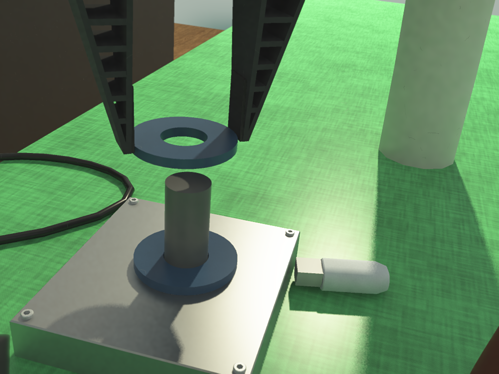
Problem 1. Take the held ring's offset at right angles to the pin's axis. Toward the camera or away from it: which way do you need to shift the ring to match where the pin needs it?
Toward
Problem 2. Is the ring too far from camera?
Yes
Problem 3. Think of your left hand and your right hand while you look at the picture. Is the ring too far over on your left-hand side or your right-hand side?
It's too far over on the left-hand side.
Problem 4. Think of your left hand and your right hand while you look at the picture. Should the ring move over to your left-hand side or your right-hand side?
It should move over to the right-hand side.
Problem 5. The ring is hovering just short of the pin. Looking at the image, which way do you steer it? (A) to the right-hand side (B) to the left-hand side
A
